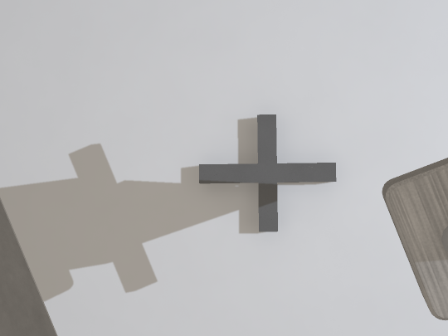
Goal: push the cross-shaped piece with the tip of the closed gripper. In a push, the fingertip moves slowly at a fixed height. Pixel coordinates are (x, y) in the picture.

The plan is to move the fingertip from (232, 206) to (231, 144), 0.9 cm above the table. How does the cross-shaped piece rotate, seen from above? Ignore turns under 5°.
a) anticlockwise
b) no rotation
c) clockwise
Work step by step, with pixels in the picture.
In the picture, it goes mostly up.
The center of mass is at (267, 173).
The push's line passes left of the center of mass.
Pushing up, left of the center of mass, turns it clockwise.
Answer: c
